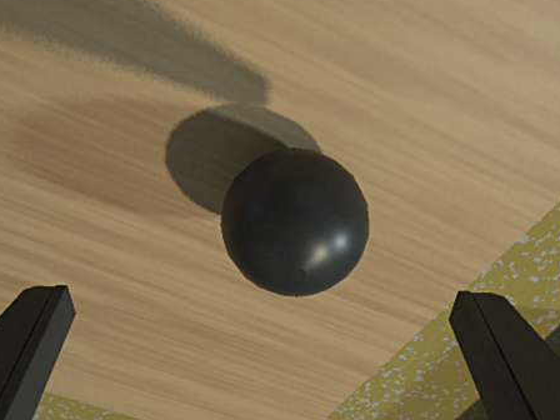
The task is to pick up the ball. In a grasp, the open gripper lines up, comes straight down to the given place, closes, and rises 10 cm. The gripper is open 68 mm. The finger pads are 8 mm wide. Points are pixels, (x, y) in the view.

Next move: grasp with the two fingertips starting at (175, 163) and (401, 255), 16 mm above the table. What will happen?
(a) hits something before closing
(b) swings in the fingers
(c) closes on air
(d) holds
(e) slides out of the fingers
d
